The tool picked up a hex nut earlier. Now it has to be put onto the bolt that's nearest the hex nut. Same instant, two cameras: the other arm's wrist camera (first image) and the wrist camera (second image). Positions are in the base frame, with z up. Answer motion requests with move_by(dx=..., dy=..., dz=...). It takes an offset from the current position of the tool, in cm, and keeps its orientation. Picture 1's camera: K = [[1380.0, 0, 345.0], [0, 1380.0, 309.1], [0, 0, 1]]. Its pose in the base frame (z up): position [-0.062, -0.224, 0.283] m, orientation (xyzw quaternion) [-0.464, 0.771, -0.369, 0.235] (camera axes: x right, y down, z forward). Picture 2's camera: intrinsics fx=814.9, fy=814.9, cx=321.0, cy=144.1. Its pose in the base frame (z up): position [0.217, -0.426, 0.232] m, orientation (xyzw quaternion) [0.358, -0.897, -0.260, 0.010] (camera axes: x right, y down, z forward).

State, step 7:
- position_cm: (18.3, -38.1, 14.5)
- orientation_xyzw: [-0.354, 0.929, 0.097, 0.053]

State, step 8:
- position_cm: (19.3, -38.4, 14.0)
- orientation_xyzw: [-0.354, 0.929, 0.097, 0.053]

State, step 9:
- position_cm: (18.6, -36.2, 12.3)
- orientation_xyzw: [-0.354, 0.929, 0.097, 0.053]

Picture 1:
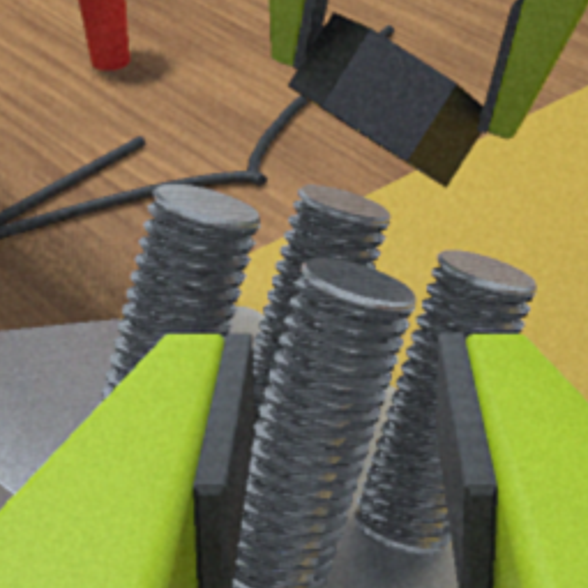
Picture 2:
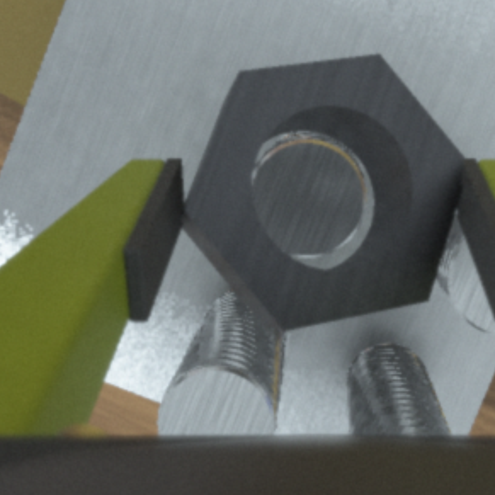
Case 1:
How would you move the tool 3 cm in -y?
move_by(dx=0.0, dy=-3.0, dz=0.0)
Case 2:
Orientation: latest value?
[-0.354, 0.929, 0.097, 0.053]
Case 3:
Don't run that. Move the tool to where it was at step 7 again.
move_by(dx=-0.3, dy=-1.9, dz=2.2)
